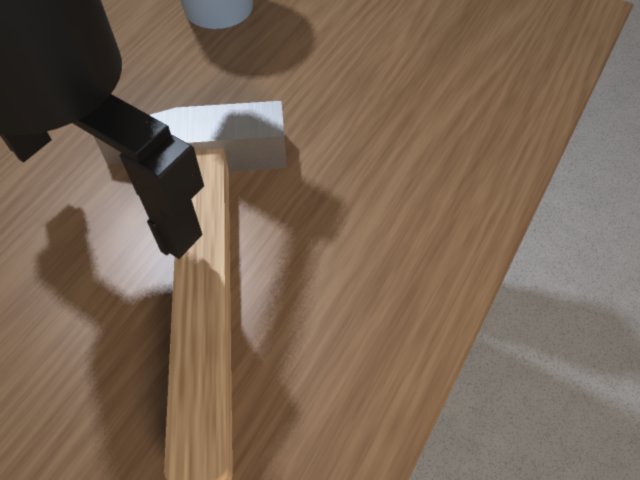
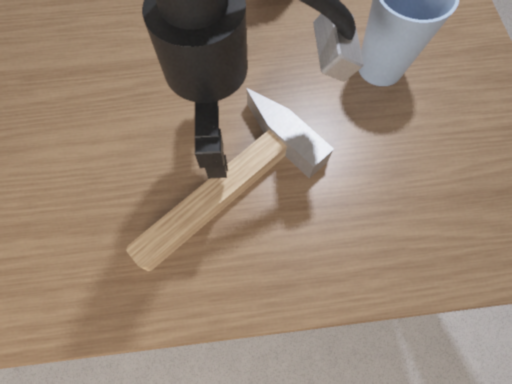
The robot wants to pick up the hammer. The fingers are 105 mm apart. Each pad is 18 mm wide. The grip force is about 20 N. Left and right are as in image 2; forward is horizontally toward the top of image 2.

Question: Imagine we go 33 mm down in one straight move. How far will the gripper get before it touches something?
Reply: About 19 mm
